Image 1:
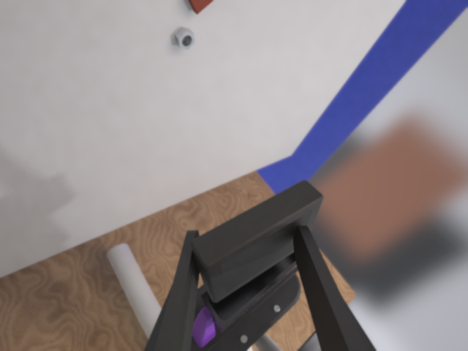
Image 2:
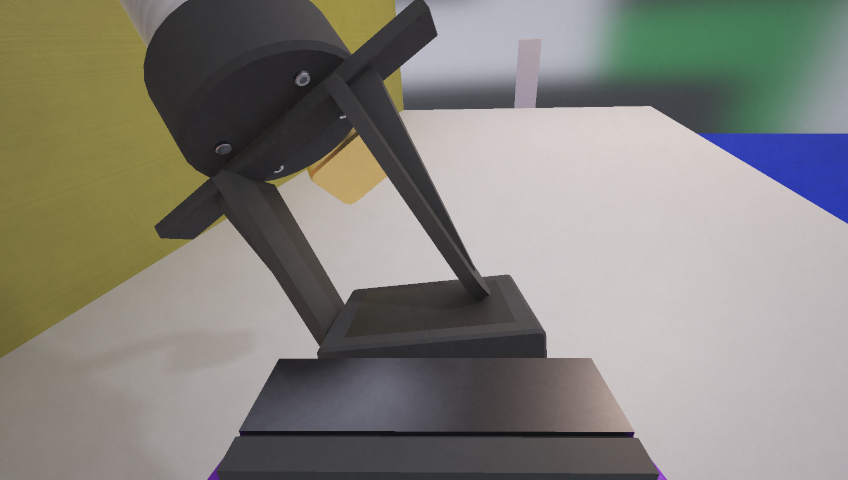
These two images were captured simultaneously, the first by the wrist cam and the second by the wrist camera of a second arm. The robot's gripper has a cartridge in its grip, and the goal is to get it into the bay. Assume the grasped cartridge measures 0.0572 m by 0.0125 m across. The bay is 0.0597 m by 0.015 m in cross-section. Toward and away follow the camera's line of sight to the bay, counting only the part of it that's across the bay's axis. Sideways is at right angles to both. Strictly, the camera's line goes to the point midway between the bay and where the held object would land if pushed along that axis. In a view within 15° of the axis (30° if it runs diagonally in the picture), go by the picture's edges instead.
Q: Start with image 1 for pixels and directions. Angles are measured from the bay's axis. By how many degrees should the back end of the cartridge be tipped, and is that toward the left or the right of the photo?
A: 8°, toward the right.

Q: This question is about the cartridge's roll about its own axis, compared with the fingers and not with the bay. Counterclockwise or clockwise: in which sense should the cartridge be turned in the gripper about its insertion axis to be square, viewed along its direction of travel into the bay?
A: Clockwise

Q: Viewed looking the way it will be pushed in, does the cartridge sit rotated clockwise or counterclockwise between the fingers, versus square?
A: counterclockwise

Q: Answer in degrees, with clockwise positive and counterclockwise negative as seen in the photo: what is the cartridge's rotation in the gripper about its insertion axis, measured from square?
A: -30°

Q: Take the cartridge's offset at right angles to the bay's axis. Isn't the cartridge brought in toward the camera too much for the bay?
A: No

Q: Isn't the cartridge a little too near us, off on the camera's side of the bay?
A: No

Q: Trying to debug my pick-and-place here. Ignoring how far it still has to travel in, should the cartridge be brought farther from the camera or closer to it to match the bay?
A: Closer

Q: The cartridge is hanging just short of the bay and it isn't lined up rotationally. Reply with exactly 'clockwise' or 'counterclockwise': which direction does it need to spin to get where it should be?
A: counterclockwise

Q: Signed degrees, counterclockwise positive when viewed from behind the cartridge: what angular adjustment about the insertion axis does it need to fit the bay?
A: +6

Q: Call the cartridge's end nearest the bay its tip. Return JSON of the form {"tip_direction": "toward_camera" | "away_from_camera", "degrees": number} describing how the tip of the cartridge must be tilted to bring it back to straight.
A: {"tip_direction": "away_from_camera", "degrees": 4}

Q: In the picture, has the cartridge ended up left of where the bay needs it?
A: Yes
